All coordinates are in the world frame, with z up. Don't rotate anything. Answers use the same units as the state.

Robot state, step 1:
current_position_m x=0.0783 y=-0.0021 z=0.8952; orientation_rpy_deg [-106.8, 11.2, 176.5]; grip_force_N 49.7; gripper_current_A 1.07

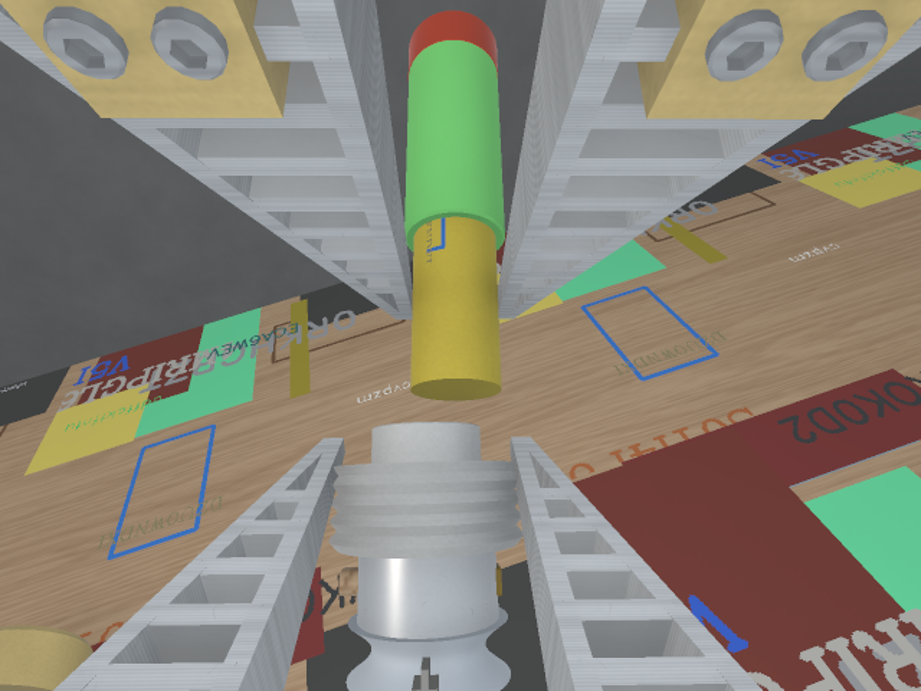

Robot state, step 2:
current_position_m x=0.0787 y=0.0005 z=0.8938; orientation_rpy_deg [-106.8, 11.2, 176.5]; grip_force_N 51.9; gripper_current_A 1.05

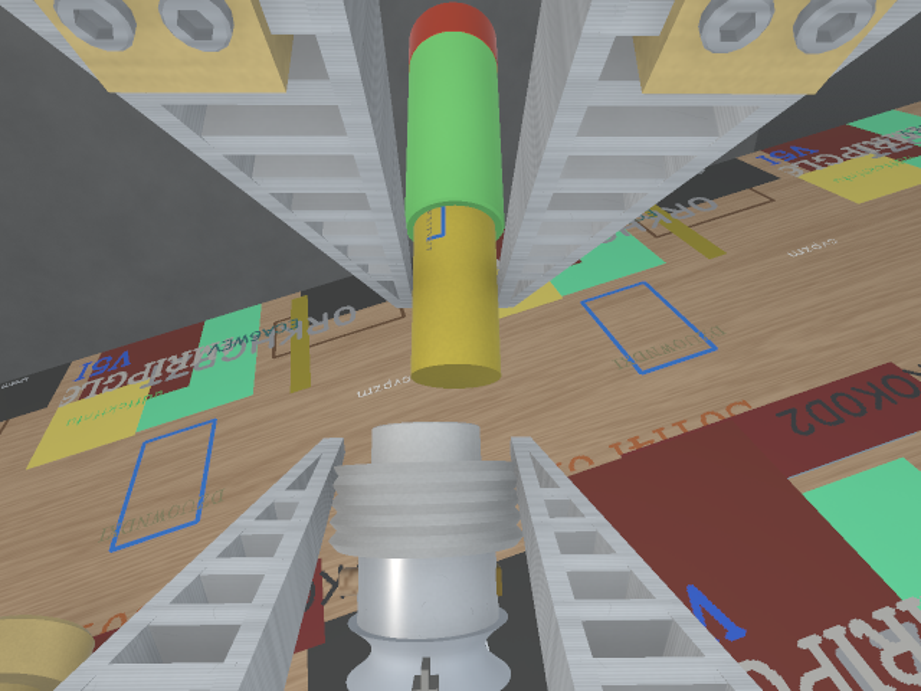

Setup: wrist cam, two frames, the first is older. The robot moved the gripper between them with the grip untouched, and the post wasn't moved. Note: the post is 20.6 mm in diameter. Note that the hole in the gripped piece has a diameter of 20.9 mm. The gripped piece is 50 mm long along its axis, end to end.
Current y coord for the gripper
0.0005 m
